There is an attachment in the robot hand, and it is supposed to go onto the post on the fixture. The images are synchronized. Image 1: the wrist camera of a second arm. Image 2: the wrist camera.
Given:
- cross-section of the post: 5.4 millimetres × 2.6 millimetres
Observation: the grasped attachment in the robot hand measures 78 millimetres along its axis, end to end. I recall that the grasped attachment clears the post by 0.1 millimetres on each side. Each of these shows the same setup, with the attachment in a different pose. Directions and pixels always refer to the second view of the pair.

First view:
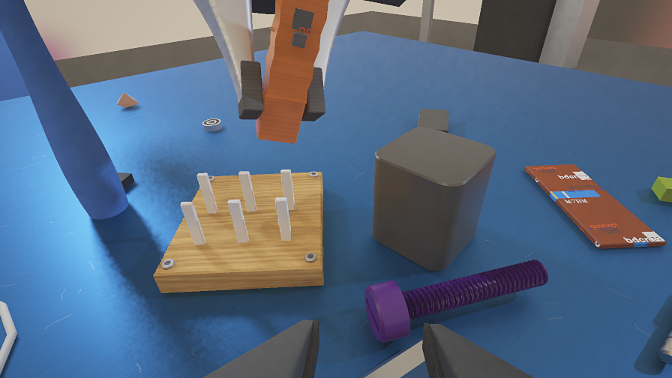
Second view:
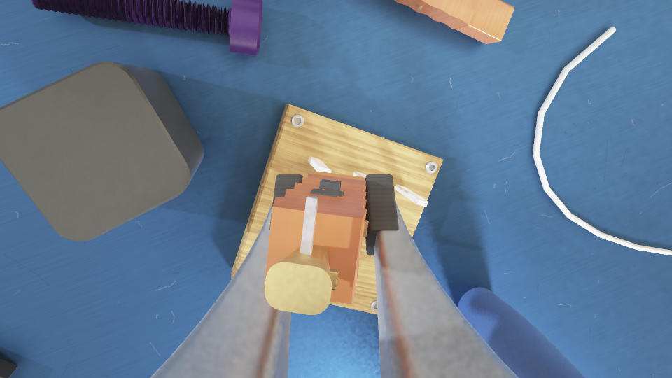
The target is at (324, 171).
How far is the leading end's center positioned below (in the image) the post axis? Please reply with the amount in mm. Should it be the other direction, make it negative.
0.8
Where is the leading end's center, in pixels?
(338, 194)
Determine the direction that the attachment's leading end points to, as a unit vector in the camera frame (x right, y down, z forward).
[0.07, -0.15, 0.99]
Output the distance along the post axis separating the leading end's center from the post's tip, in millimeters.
32.4 mm

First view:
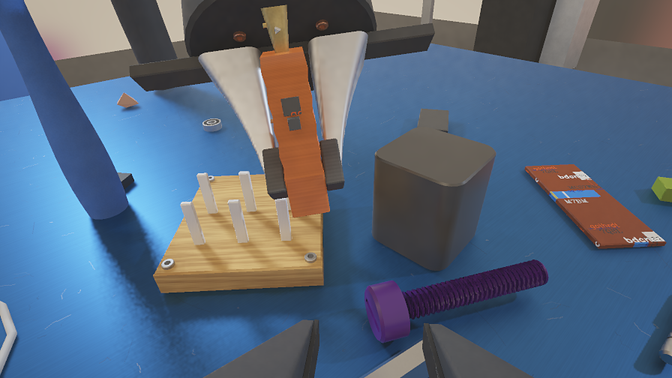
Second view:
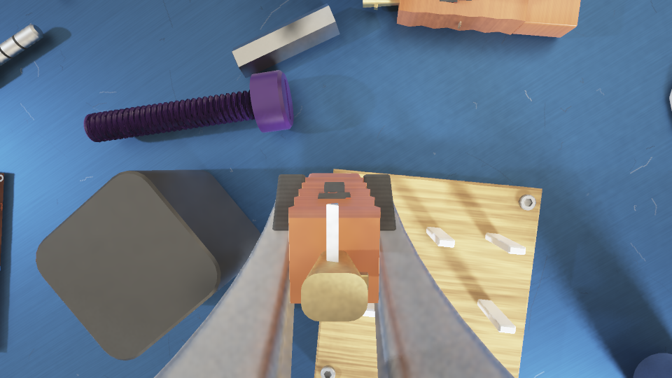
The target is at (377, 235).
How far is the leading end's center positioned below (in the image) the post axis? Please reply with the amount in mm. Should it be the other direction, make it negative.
-13.6
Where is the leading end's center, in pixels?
(334, 194)
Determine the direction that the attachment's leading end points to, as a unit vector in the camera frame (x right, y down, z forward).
[0.00, -0.16, 0.99]
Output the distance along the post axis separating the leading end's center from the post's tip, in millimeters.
3.4 mm

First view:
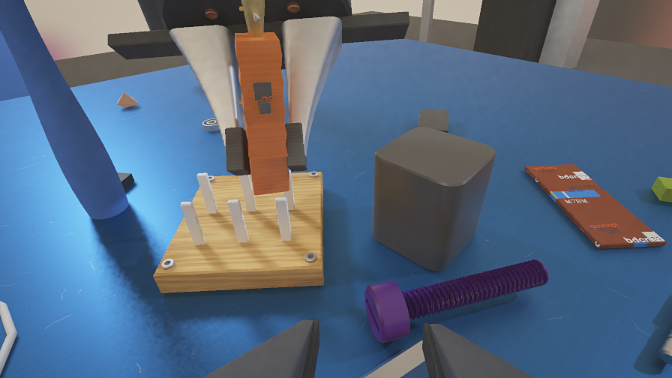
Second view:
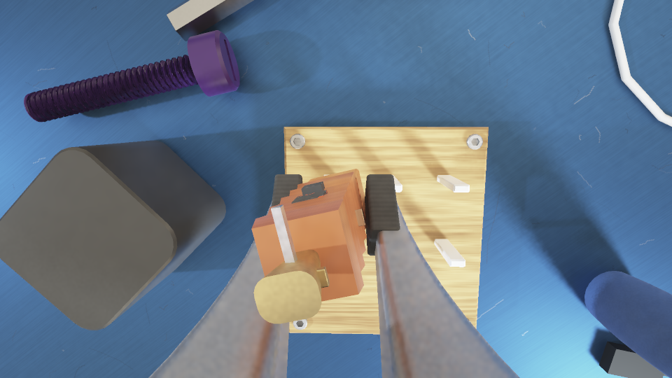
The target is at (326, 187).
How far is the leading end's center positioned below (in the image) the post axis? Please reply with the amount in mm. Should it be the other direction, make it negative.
0.9
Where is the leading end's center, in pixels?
(338, 194)
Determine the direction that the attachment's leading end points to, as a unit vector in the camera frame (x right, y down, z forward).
[0.09, -0.16, 0.98]
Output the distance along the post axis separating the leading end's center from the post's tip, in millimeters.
6.9 mm
